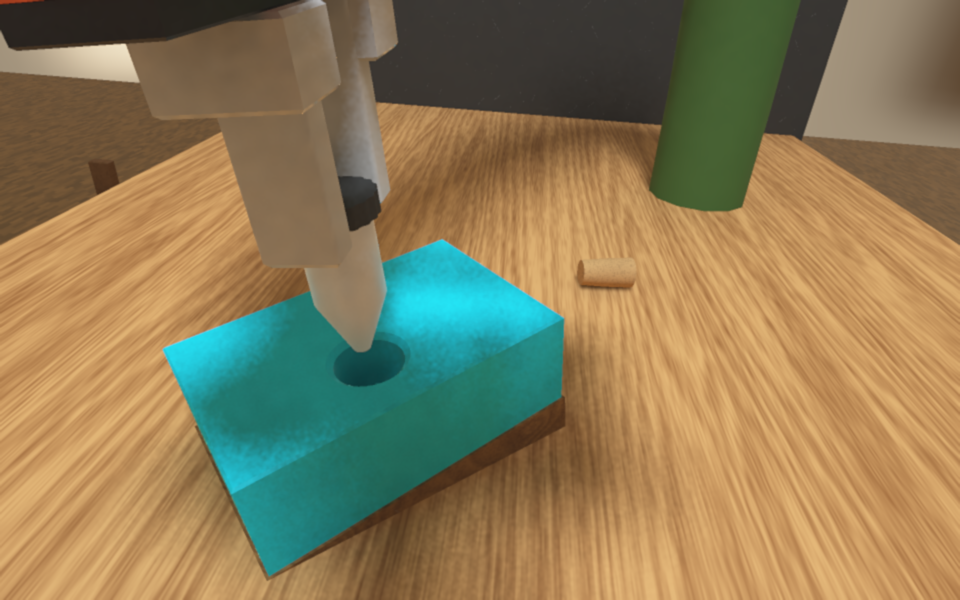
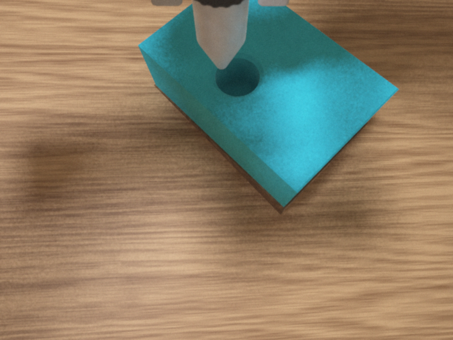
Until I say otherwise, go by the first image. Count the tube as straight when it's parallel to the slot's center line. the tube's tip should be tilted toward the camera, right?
no
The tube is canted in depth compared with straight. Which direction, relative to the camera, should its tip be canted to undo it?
Away from the camera
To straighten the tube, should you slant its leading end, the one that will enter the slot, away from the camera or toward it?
away
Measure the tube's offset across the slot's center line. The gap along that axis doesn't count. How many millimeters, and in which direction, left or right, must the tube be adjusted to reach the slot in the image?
1 mm, right
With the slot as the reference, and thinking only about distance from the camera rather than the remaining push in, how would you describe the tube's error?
Closer to the camera than the target
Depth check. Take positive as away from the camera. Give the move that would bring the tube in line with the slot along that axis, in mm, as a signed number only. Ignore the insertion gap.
+8
